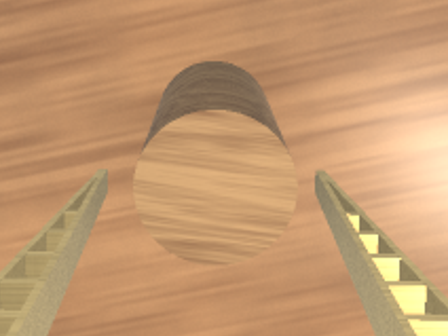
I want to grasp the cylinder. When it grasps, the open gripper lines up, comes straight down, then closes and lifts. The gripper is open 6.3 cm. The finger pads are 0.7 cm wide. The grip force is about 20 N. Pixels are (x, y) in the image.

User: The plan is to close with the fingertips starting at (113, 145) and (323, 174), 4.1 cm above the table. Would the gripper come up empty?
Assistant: No
